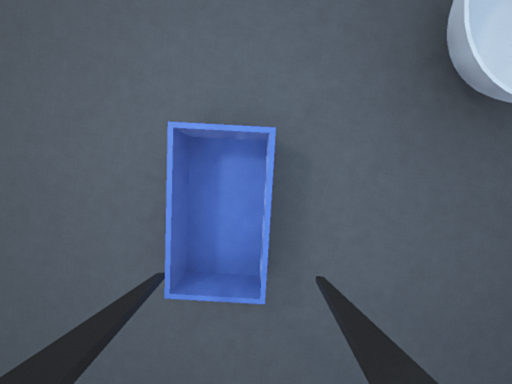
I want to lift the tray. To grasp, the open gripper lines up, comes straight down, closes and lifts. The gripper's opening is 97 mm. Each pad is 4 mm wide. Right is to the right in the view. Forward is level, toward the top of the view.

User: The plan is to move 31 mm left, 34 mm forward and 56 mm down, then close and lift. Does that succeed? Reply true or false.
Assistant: false

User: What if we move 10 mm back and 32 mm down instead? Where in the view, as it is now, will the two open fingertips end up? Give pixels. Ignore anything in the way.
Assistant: [183, 268] and [304, 271]

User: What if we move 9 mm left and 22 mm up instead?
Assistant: [130, 294] and [309, 299]

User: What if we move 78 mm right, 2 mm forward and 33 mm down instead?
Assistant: [280, 253] and [402, 256]

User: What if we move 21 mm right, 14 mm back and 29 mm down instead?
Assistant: [208, 274] and [332, 277]
